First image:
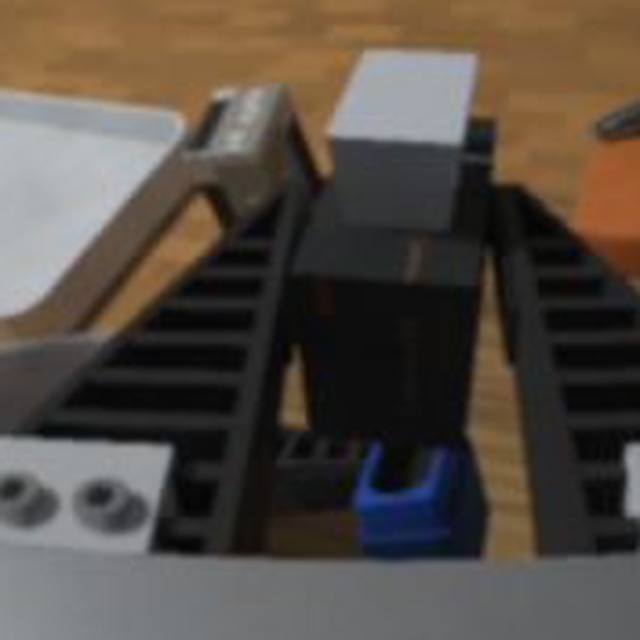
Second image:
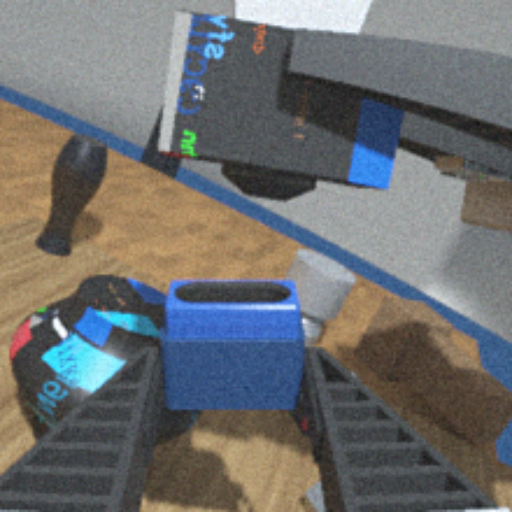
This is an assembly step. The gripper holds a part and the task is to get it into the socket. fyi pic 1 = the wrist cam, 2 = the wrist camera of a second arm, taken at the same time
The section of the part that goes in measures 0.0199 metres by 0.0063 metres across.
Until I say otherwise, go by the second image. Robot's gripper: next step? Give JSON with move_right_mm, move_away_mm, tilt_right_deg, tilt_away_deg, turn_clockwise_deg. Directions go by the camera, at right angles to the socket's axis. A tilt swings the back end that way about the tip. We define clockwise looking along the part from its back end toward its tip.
{"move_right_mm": -6.6, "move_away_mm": -6.3, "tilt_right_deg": -9, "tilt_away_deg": -17, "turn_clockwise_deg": 1}

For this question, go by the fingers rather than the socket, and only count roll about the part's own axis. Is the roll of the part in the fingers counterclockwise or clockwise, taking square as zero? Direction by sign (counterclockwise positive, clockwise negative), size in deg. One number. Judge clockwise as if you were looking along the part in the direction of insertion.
-8

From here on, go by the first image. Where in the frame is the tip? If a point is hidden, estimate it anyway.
(407, 375)

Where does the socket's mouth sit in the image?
(406, 452)

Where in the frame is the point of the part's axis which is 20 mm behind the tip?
(407, 267)

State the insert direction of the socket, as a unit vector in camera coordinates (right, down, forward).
[0.25, 0.92, 0.29]

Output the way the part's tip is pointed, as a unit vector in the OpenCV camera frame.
[0.01, 0.87, 0.49]

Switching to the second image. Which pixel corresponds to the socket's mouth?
(232, 292)

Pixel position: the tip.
(265, 198)

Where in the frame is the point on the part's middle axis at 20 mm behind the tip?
(281, 104)

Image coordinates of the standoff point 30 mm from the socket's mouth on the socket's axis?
(232, 150)

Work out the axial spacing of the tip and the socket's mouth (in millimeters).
18.4

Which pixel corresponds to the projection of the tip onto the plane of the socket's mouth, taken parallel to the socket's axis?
(263, 280)

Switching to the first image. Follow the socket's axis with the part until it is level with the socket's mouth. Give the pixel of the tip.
(435, 471)
